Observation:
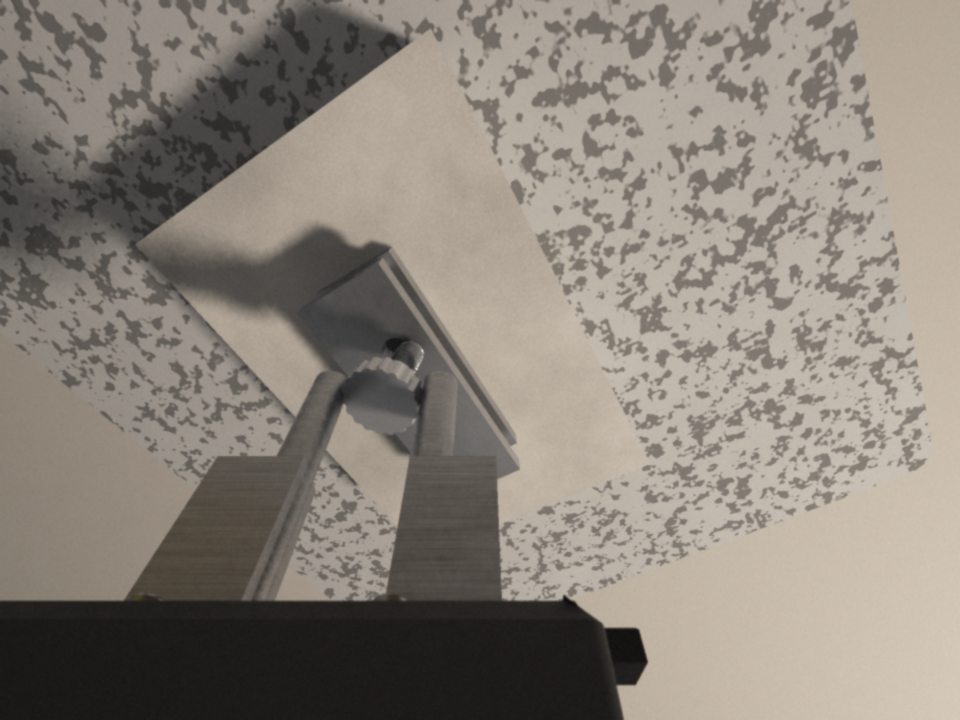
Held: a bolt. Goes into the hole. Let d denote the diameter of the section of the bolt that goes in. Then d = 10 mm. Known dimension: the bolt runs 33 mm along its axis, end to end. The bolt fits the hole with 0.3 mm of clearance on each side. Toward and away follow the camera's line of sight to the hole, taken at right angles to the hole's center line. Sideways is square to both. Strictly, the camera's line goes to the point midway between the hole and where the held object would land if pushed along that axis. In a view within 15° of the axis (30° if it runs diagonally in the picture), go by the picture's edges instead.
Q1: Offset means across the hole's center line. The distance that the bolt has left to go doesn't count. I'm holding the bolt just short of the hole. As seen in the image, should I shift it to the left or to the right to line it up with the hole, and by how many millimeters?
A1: To the left, 5 mm

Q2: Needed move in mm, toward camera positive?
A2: -3 mm

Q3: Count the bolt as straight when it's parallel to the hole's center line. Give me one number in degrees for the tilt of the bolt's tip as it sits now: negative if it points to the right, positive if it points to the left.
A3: -8°

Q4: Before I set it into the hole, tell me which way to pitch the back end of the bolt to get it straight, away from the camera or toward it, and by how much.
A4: Toward the camera by 4°

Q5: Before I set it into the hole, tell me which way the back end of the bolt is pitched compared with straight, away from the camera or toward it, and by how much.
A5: Away from the camera by 4°
